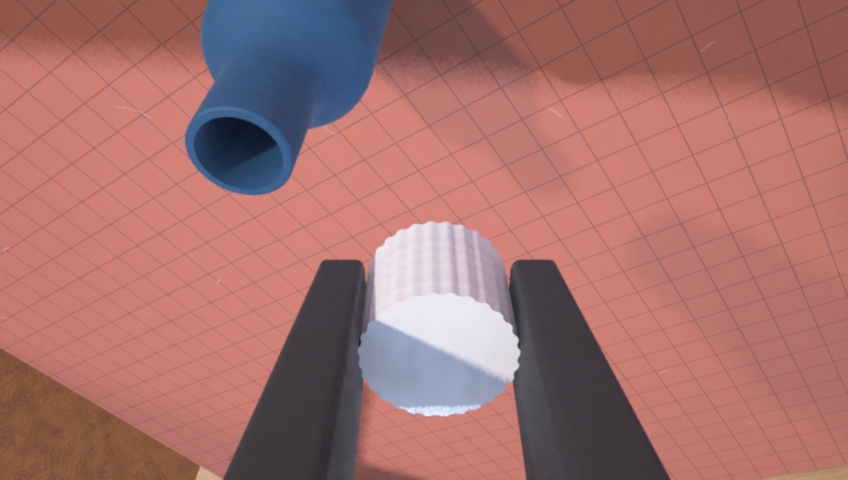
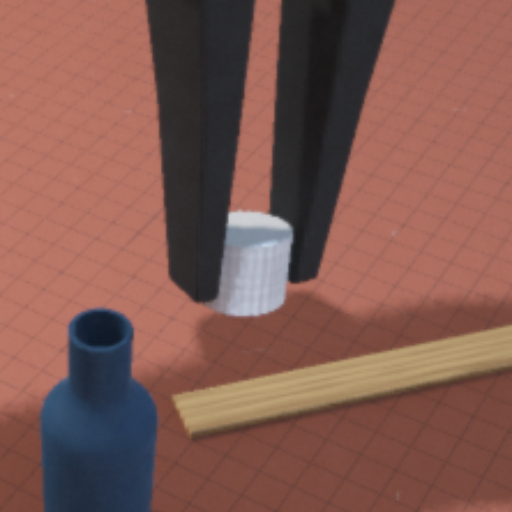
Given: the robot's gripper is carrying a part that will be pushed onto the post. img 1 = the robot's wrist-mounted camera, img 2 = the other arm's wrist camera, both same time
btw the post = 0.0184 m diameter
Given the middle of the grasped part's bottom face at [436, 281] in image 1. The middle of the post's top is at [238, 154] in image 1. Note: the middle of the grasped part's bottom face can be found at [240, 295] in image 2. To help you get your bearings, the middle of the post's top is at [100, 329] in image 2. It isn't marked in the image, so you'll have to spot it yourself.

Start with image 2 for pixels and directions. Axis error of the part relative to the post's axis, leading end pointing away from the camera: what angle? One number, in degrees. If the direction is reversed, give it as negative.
-13
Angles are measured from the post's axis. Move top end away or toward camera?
toward
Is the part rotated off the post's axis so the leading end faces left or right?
Right
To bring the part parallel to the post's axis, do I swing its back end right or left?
Right
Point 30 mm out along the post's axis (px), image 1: [174, 288]
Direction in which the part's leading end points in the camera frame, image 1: [0.00, -0.52, 0.85]
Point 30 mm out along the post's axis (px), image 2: [102, 241]
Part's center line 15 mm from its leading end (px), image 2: [245, 243]
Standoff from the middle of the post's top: 12.2 mm
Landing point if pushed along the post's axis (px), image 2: [235, 330]
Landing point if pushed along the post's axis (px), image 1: [441, 231]
